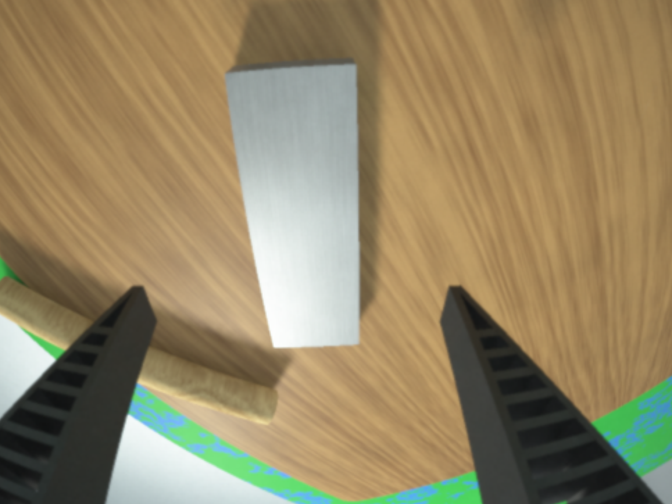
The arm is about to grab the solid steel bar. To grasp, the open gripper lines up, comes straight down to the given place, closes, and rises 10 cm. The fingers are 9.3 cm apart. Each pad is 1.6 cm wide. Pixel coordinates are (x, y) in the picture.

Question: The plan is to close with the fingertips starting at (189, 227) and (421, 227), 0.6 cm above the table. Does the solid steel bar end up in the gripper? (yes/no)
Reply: yes
